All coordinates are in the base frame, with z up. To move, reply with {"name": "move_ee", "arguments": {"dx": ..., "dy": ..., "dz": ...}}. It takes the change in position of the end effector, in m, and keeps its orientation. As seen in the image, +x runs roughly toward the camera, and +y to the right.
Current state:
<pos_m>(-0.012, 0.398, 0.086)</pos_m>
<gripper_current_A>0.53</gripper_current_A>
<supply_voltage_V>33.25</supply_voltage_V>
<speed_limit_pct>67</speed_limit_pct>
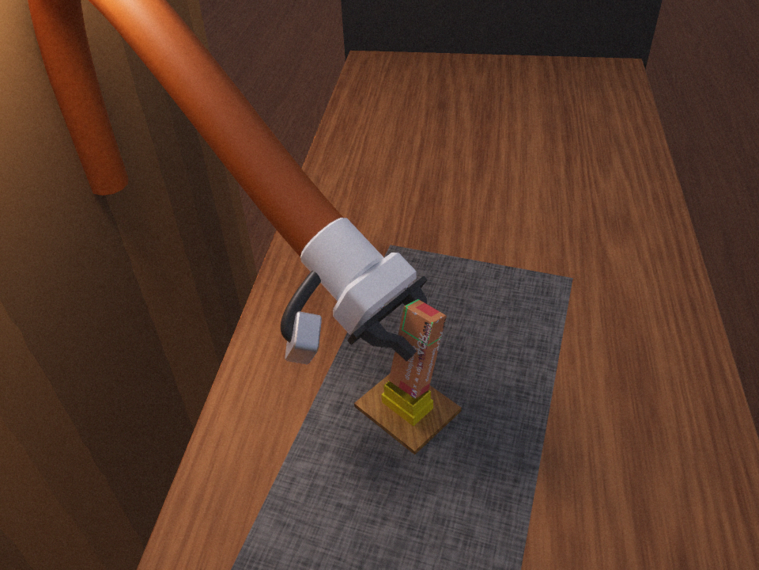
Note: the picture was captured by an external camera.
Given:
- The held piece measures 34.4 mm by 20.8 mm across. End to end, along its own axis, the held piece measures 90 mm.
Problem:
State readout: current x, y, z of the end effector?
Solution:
(-0.012, 0.398, 0.086)
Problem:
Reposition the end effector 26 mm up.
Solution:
{"name": "move_ee", "arguments": {"dx": 0.000, "dy": 0.000, "dz": 0.026}}
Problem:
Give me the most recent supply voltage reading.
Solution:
33.25 V
